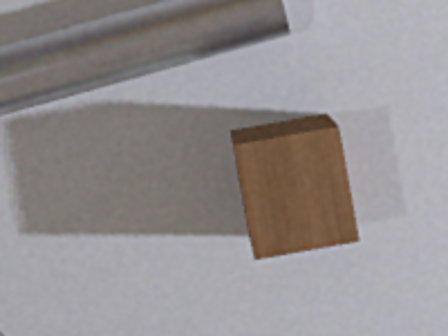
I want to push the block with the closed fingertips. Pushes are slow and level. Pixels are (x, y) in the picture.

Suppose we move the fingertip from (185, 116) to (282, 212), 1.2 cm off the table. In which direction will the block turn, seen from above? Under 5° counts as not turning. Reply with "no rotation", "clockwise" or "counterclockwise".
counterclockwise
